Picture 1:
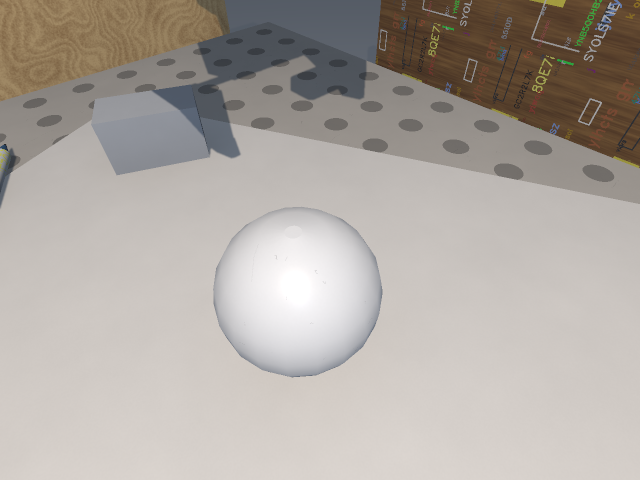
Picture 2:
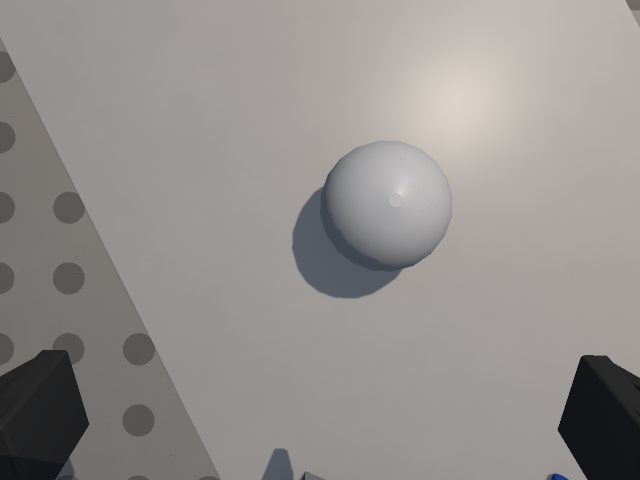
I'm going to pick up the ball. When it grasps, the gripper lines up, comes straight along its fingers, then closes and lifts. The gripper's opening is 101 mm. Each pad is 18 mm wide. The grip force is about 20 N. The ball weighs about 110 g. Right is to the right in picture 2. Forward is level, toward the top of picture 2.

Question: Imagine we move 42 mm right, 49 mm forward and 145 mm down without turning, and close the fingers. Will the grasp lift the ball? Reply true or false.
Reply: true

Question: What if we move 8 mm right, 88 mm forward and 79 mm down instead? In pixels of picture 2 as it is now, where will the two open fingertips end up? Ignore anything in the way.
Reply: [214, 96] and [471, 97]

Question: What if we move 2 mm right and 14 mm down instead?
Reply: [119, 369] and [541, 373]
